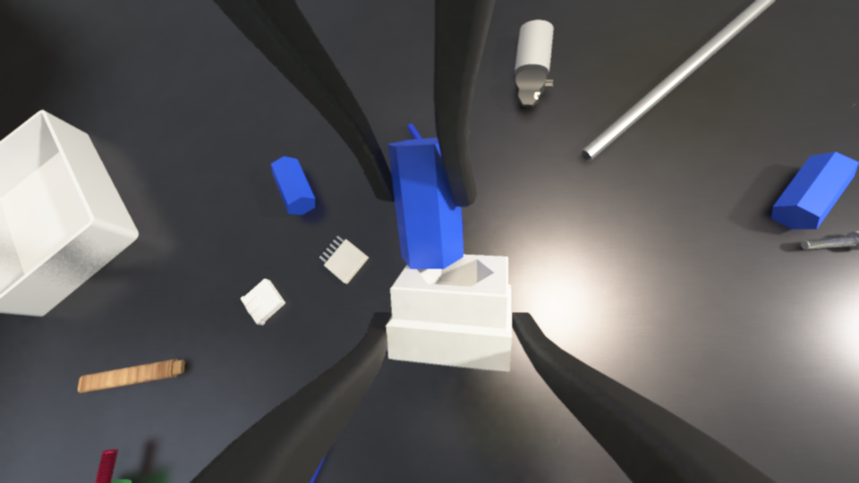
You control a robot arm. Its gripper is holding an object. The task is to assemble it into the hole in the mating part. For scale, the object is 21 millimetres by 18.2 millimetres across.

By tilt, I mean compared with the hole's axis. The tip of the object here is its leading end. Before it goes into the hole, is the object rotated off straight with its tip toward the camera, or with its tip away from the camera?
It's rotated with its tip away from the camera.
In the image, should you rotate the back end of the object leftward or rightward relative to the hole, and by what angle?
Rightward, 3°
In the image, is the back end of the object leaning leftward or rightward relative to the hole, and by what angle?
Leftward, 3°
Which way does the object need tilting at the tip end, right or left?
Left
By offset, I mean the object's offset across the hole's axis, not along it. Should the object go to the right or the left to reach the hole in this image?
The right
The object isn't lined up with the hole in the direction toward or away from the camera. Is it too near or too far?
Too far
